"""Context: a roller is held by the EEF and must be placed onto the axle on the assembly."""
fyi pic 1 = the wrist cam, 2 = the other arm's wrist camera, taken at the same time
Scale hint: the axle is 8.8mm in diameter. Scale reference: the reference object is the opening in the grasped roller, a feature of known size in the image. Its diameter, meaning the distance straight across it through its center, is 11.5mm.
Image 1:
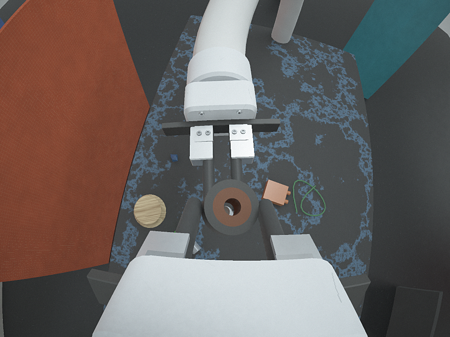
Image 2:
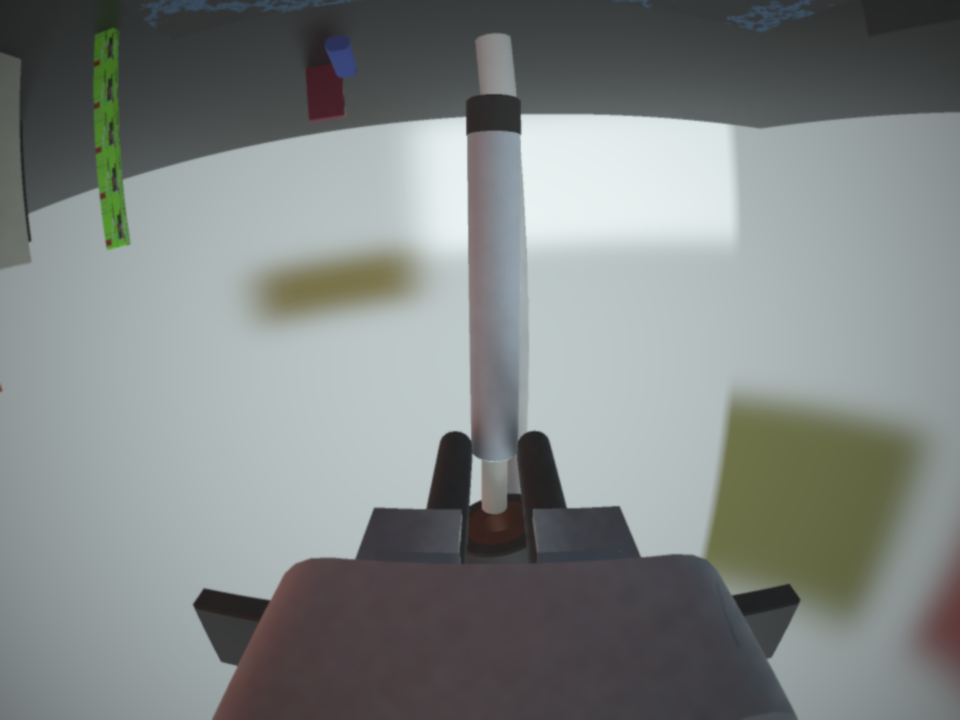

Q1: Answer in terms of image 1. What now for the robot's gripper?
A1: Tilt the roller's tail end 12.1° left, pivoting on its leading end. Move the roller 1.8 mm left. Then guide it straight on.
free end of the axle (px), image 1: (224, 211)
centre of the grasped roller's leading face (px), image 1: (226, 210)
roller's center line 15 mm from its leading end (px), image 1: (231, 207)
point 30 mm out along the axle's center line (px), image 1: (223, 206)
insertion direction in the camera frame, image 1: [0.00, 0.30, 0.95]
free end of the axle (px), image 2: (494, 506)
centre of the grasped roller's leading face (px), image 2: (499, 521)
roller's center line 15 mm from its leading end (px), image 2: (507, 552)
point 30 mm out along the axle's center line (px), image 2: (493, 569)
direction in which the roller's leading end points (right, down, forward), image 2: [-0.22, -0.93, -0.29]
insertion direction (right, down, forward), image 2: [-0.01, -0.95, -0.30]
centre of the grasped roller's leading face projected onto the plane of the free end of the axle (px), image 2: (499, 506)
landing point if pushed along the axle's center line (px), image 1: (226, 211)
